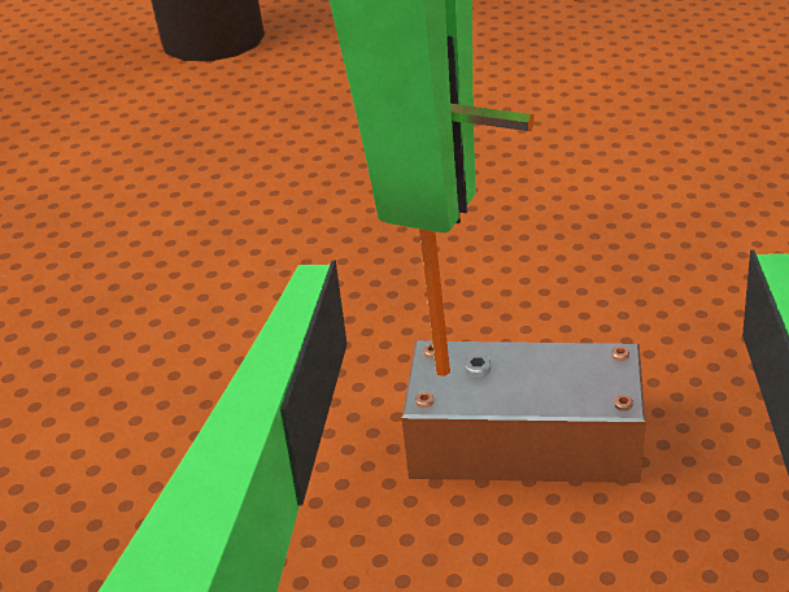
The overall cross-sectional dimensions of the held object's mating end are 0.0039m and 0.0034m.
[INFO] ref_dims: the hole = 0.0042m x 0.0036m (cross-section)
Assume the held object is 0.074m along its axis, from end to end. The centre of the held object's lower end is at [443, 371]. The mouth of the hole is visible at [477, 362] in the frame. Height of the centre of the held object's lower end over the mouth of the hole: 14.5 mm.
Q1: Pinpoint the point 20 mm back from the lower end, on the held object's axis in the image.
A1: [435, 308]

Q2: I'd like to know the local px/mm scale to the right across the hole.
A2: 3.7

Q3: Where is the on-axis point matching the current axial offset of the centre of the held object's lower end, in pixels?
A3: [475, 320]

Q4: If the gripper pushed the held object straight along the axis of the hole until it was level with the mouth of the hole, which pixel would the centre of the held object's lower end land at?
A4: [446, 413]

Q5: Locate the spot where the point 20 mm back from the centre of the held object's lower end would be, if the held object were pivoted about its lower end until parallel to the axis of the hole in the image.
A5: [438, 308]

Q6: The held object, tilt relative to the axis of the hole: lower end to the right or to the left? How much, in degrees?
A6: 1° right

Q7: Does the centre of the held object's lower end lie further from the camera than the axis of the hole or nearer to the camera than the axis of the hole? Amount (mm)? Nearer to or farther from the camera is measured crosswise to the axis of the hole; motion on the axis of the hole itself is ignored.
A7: 19 mm nearer

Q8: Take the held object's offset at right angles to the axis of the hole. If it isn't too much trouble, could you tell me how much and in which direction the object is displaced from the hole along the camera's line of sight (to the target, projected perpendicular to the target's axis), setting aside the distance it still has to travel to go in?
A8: 19 mm toward the camera

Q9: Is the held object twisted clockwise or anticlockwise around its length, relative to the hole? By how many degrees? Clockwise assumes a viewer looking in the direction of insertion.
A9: Can't tell exactly from this view: probably between 26° clockwise and 5° anticlockwise. A closer look or another angle would help.
